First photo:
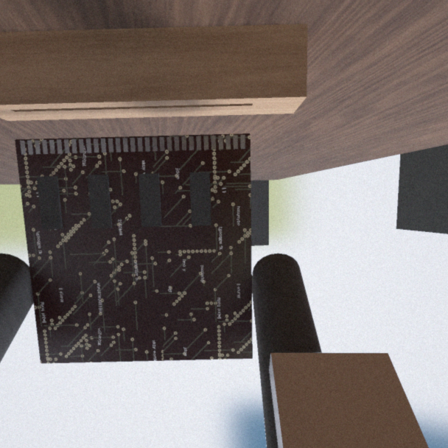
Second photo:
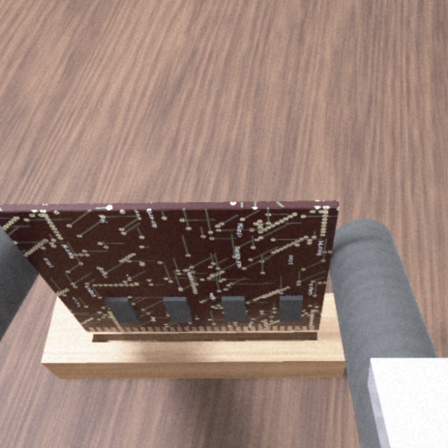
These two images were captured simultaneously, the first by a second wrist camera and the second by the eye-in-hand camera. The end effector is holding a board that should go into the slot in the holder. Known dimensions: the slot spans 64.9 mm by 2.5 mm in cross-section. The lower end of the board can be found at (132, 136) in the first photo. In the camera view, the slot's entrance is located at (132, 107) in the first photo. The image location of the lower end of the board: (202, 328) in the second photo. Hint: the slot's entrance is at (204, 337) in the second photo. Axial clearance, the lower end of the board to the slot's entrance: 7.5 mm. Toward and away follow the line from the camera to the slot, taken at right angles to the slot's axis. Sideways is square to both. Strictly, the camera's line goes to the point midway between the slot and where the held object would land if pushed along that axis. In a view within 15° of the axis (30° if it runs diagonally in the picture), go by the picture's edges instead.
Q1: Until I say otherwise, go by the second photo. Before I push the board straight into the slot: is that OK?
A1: Yes. It's lined up and straight, so slide it straight in.
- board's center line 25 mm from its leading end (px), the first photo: (138, 228)
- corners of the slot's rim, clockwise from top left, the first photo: (11, 109), (251, 103), (251, 105), (16, 111)
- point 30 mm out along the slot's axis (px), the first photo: (139, 219)
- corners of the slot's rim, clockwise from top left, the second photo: (94, 333), (316, 331), (316, 340), (92, 342)
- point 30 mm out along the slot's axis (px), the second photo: (191, 296)
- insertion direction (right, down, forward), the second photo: [0.02, 0.62, 0.78]
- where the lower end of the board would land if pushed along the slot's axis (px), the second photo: (205, 337)
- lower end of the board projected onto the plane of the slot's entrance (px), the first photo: (131, 107)
